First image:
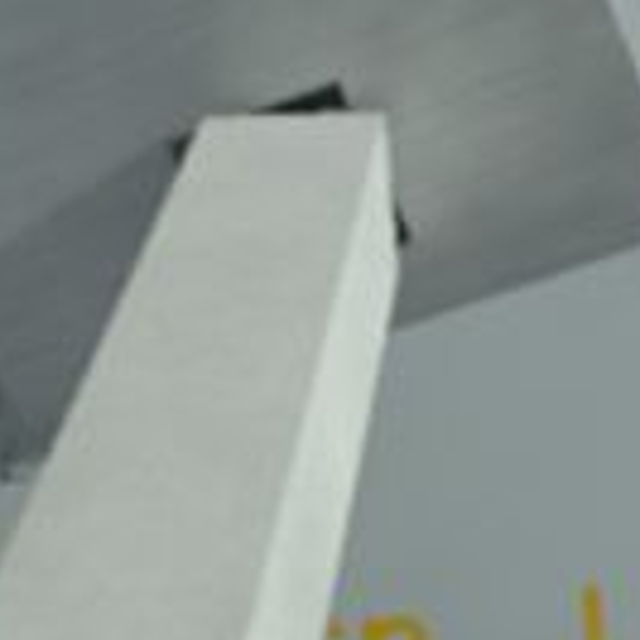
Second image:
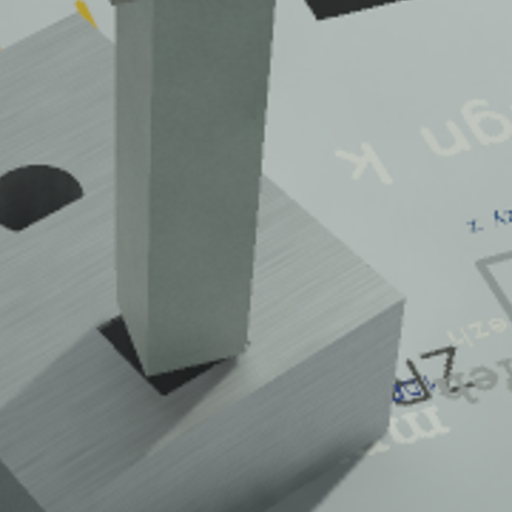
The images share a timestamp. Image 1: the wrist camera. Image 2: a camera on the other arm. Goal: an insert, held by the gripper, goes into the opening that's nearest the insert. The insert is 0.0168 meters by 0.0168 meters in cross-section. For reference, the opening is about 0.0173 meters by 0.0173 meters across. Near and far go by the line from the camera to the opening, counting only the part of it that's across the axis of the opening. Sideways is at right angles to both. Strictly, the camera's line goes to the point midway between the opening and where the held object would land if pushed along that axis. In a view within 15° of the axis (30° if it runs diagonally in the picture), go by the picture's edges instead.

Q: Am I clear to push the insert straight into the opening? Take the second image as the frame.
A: No. Turn the insert 20° anticlockwise, as seen from its back end. Shift the insert 0.1 cm to the left and 0.1 cm nearer to the camera. Then slide it straight in.
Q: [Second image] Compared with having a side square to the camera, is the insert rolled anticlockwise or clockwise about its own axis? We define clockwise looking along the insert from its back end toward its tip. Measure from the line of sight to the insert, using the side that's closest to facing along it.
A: anticlockwise
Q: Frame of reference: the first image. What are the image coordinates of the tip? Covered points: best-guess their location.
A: (304, 192)
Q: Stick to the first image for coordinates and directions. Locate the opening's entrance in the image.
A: (292, 194)
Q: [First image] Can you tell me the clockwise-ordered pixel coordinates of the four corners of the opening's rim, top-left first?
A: (171, 145), (336, 85), (410, 242), (250, 298)
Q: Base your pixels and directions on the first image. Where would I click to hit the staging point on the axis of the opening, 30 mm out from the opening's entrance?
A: (231, 340)
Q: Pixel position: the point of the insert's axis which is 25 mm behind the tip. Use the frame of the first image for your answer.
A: (264, 317)
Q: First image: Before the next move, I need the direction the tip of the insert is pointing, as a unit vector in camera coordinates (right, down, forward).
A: [0.02, -0.45, 0.89]
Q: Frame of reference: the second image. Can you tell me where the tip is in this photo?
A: (180, 329)
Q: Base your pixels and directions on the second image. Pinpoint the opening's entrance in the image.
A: (173, 335)
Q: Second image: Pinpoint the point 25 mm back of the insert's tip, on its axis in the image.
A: (184, 226)
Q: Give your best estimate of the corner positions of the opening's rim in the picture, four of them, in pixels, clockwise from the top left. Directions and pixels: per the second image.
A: (99, 328), (182, 280), (248, 343), (163, 394)
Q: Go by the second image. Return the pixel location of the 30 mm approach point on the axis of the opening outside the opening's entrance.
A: (171, 207)
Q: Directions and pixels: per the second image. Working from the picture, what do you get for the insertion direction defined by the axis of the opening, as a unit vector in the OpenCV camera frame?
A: [0.04, 0.68, 0.73]
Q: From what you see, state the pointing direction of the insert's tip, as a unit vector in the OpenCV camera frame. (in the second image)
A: [0.00, 0.67, 0.75]
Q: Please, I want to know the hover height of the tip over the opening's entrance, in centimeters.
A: 0.1
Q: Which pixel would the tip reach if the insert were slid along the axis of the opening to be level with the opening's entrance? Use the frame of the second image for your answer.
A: (180, 331)
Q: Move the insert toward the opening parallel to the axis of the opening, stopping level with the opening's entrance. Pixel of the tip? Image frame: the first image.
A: (305, 190)
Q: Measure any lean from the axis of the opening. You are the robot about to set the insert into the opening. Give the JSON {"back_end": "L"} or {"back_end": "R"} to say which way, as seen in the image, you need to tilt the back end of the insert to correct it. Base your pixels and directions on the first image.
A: {"back_end": "L"}
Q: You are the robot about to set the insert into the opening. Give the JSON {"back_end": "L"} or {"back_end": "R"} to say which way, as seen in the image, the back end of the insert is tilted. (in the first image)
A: {"back_end": "R"}
